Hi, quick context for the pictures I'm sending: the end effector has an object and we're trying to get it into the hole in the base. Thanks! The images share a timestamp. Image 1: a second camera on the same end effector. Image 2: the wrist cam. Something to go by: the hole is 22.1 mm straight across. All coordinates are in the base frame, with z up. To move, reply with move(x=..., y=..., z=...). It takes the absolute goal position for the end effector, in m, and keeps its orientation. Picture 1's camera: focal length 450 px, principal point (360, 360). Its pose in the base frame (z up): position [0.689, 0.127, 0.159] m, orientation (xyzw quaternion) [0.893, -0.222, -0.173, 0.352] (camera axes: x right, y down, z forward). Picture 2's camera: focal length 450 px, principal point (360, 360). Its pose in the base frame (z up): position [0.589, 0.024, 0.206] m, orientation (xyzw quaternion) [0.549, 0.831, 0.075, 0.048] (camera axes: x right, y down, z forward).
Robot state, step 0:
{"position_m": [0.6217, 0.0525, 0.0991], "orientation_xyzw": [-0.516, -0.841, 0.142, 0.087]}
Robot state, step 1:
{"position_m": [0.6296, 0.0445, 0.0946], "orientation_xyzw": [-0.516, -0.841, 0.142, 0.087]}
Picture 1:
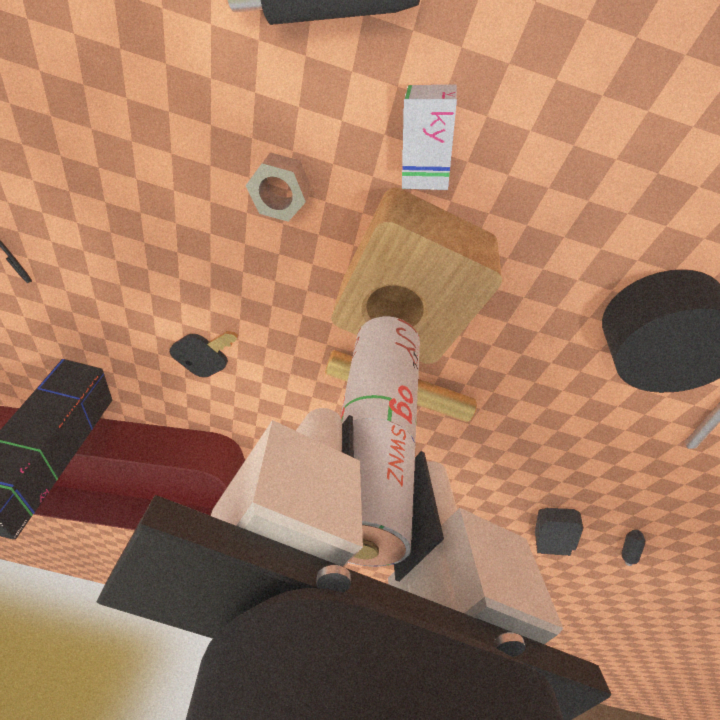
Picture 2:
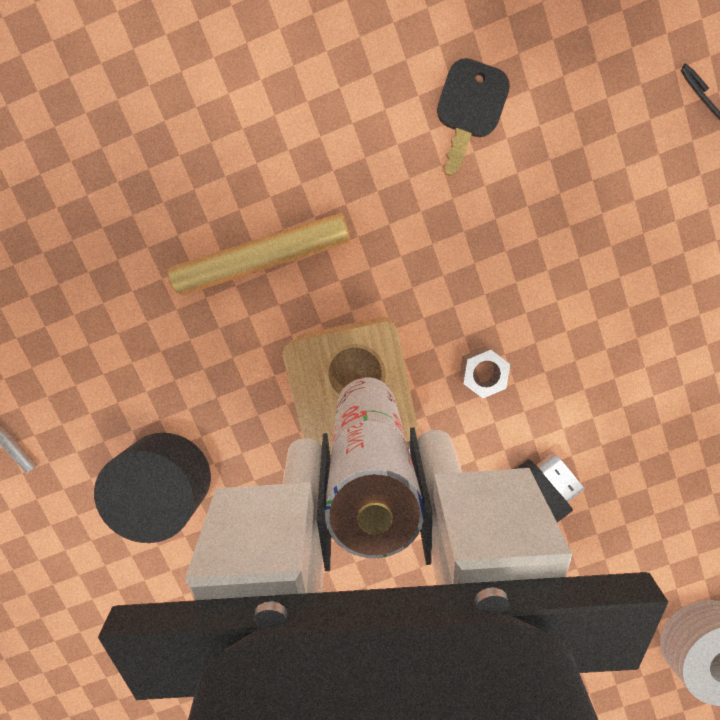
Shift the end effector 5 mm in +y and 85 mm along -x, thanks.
move(x=0.5446, y=0.0495, z=0.0946)

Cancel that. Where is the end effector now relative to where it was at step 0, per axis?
[0.0079, -0.0080, -0.0045]

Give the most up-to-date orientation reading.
[-0.516, -0.841, 0.142, 0.087]

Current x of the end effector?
0.6296 m
